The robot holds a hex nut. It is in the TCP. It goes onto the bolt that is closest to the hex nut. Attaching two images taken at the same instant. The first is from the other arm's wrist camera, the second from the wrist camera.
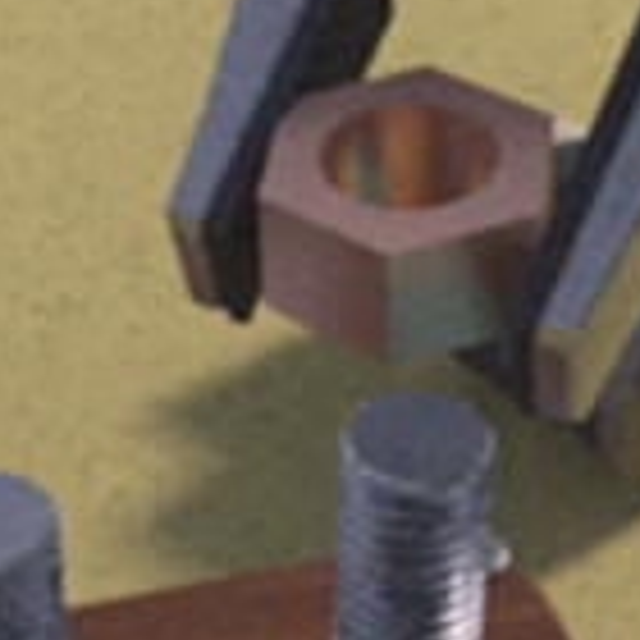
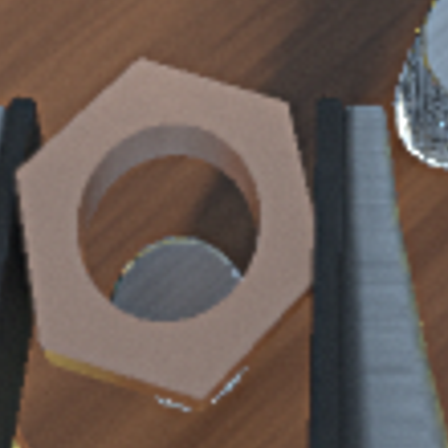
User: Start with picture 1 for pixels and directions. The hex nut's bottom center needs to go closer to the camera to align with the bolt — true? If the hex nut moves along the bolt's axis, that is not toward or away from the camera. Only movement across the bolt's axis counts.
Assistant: no
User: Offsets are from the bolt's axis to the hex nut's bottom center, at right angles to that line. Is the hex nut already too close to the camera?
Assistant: Yes
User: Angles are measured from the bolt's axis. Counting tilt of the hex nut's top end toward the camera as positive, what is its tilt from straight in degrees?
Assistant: 2°
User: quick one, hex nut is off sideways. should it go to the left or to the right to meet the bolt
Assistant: to the right
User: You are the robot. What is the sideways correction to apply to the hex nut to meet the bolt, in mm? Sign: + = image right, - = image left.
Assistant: +1.3 mm
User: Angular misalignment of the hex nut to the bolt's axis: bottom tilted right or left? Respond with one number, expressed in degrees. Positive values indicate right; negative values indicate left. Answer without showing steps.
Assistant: 3
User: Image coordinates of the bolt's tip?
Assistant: [417, 436]
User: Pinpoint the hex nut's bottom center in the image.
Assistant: [409, 270]
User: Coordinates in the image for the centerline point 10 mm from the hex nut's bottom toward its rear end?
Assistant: [408, 157]
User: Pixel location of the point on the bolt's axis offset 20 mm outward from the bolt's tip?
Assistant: [429, 225]
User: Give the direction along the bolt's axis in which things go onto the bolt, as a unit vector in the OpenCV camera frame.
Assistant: [0.04, 0.74, 0.67]
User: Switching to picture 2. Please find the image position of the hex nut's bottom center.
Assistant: [171, 244]
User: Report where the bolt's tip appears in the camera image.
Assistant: [177, 314]
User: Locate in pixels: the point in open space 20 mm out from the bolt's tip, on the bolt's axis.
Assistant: [164, 292]
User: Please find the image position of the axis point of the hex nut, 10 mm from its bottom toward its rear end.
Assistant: [169, 220]
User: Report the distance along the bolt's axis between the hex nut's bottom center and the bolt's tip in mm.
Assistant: 18.2 mm
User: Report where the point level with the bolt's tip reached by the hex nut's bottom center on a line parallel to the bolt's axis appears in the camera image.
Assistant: [181, 270]
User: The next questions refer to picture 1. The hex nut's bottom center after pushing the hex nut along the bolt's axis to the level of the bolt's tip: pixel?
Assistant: [399, 461]
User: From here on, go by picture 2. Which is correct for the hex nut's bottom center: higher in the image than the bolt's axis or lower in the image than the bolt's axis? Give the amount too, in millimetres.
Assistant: 3.3 mm higher
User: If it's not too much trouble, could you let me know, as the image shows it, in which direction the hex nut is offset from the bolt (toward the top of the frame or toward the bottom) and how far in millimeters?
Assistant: Toward the top of the frame, 3.3 mm
